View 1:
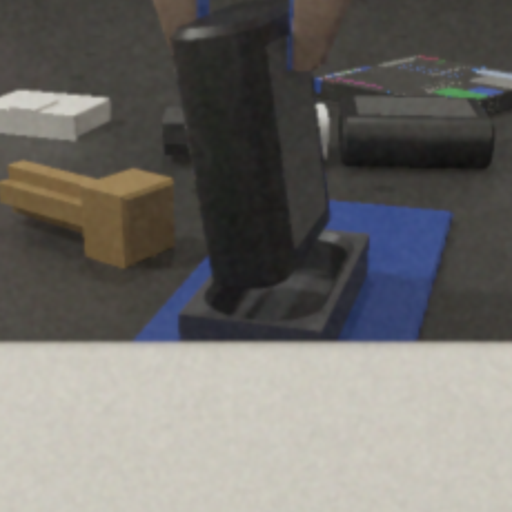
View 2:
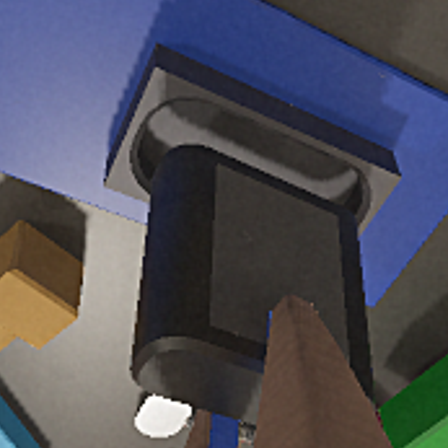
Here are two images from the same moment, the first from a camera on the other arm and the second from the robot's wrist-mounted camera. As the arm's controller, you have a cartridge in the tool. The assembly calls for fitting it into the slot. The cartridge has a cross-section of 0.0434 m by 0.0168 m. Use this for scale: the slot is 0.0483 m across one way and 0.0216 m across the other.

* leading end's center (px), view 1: (275,252)
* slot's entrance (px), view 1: (283,269)
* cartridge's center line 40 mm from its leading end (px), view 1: (247,57)
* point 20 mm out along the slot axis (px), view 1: (285,178)
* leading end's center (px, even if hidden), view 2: (258,201)
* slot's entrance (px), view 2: (254,182)
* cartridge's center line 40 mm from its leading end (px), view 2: (257,359)
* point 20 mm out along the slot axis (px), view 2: (261,241)
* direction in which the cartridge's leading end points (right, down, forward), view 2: [-0.02, -0.81, 0.59]
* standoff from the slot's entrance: 4.3 mm
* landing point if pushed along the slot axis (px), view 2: (256,189)
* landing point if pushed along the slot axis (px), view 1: (275,271)
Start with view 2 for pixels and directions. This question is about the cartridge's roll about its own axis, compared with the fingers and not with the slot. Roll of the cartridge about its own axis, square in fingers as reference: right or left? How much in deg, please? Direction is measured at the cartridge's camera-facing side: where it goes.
left, 2°
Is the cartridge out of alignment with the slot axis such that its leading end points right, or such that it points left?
right
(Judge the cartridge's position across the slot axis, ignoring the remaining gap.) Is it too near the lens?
No
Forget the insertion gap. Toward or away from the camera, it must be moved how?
Toward the camera
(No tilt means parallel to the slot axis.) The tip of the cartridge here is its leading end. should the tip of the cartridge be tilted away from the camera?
yes
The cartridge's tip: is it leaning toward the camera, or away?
toward
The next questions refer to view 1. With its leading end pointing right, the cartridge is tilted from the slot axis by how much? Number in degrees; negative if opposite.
9
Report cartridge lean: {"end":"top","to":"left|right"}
{"end":"top","to":"left"}
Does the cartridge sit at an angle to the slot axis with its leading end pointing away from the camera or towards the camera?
towards
